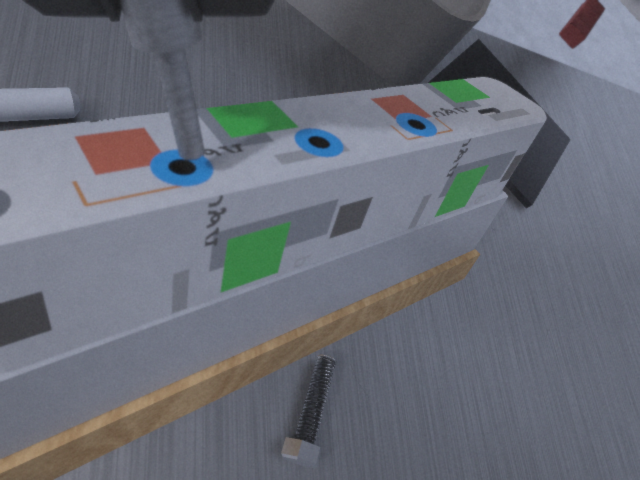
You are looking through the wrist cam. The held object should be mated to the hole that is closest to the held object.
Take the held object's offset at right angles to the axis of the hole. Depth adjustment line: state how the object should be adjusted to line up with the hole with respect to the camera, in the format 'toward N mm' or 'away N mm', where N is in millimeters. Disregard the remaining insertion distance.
away 2.1 mm
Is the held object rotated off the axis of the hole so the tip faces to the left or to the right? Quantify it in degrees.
13° right
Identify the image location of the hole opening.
[182, 167]
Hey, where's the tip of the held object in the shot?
[192, 155]
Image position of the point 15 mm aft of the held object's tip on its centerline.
[172, 61]
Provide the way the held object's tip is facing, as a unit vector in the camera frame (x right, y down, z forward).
[0.00, 0.73, 0.69]
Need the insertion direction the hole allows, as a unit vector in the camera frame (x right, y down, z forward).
[-0.23, 0.71, 0.67]
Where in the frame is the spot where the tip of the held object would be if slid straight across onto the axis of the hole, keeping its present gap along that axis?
[183, 147]
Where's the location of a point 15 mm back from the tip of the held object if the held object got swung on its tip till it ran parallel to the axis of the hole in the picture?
[198, 64]
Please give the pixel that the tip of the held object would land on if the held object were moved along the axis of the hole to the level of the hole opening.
[191, 175]
